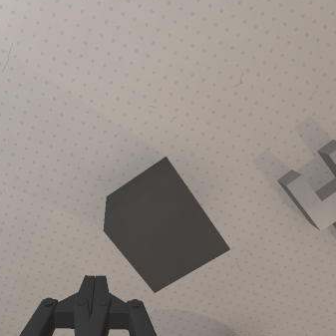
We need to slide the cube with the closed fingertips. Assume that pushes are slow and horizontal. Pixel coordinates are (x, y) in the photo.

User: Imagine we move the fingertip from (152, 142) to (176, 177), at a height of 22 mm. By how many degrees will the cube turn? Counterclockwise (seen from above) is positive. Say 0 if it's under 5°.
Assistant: -22
